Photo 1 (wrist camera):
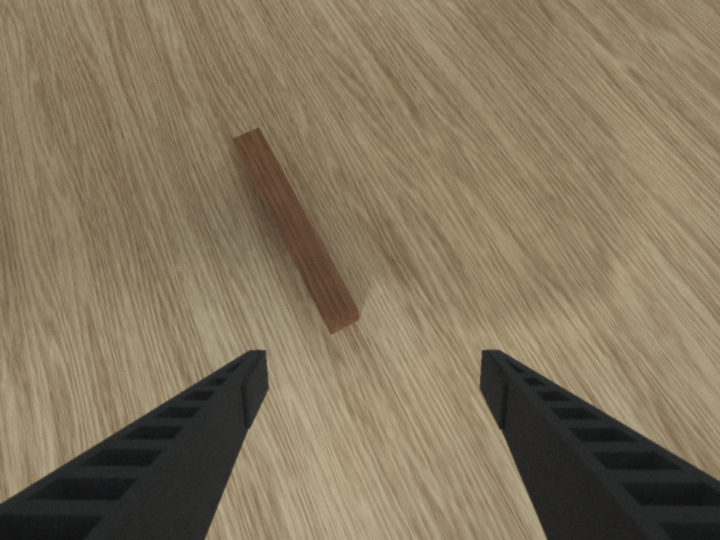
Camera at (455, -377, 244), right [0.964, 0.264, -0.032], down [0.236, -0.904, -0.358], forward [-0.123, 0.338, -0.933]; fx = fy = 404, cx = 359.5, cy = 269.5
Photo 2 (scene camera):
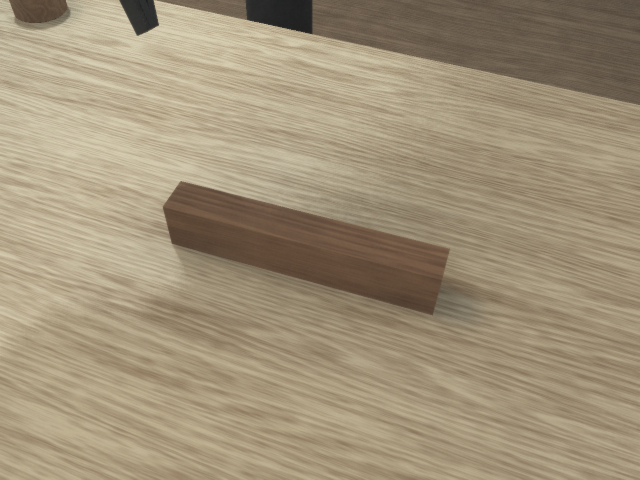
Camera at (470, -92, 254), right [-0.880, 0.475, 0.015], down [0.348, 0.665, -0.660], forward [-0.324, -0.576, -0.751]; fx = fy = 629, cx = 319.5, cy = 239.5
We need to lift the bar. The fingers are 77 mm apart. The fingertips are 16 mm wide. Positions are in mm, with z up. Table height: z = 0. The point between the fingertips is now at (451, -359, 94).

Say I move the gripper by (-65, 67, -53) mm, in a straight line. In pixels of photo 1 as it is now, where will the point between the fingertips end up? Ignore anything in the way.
(290, 232)

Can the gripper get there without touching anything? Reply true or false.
true
